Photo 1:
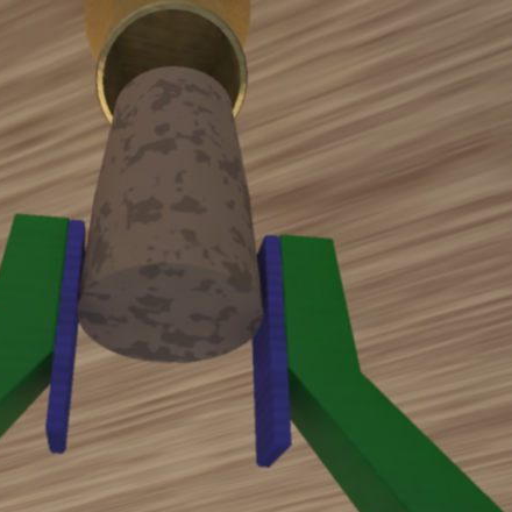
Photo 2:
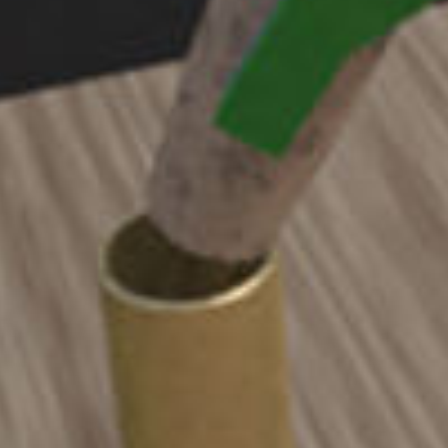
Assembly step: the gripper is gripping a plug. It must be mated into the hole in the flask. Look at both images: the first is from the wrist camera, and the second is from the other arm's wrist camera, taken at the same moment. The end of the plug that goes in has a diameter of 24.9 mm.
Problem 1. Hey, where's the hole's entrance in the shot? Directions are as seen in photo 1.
(171, 83)
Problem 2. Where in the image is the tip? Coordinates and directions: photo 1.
(173, 115)
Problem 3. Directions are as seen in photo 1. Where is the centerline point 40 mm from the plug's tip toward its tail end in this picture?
(169, 303)
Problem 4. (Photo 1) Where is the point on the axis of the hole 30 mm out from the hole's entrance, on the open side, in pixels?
(174, 134)
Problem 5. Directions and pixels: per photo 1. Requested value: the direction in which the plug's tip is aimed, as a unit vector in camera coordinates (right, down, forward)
[0.04, -0.82, 0.56]
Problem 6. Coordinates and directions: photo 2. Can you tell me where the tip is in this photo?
(211, 212)
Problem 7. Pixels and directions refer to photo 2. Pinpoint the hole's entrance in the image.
(187, 249)
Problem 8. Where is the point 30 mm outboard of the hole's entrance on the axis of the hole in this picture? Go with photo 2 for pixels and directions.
(170, 84)
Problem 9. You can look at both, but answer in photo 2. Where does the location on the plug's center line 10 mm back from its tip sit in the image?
(233, 163)
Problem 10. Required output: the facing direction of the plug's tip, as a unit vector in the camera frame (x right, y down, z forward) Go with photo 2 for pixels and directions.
[-0.40, 0.81, 0.43]
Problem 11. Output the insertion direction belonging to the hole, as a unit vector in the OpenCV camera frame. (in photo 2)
[0.01, 0.89, 0.46]
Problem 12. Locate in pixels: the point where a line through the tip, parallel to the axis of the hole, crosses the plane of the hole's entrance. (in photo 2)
(214, 247)
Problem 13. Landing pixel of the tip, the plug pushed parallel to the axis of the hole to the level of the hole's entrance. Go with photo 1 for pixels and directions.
(172, 105)
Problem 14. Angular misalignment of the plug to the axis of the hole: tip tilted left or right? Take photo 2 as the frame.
Left
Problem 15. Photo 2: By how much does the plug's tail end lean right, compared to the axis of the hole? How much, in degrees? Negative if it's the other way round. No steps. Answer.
+24
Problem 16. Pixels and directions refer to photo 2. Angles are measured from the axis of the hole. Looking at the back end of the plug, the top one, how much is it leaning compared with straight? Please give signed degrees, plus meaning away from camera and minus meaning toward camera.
-6°
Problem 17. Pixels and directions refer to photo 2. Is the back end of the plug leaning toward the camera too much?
Yes
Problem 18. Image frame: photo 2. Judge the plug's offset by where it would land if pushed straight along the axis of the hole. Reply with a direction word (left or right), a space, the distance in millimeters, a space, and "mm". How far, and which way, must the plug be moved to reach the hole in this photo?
left 4.1 mm
